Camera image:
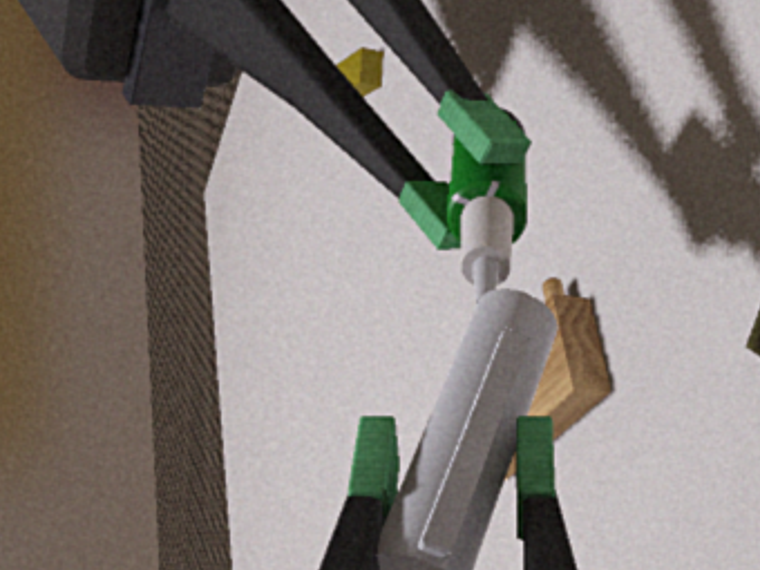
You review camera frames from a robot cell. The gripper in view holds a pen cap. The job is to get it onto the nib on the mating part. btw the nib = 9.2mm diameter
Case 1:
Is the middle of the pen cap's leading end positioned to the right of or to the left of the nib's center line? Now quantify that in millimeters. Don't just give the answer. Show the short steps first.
Leading end at (517, 318), nib at (484, 303)
Gap along the axis ≈ 3.6 mm
Pushed straight on, it lands at (516, 304)
Its miss has a component of 32.0 px to the right
Scale that way ≈ 6.26 px/mm
Offset = 32.0 / 6.26 = 5.1 mm
Answer: right, 5.1 mm
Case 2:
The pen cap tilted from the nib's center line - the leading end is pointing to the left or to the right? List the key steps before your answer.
Leading end at (517, 318)
30 mm back along its center line: (457, 472)
If it were straight, that would be at (518, 451)
The difference has a component of 61.1 px to the left
At about 7.27 px/mm, that's 61.1 / 7.27 = 8.4 mm
Its tail end leans asin(8.4 / 30) = 16° that way, so its leading end points to the right
Answer: right
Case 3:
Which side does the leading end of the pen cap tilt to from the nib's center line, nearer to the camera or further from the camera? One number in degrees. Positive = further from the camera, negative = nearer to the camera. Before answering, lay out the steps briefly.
If it were straight, the pen cap would be seen about 37° from end-on
It's seen about 50° from end-on
Its tail end leans 50 - 37 = 13° further from the camera, so its leading end points nearer to the camera
Answer: -13
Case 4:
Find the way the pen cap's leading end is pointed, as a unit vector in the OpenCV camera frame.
[0.28, -0.80, 0.53]
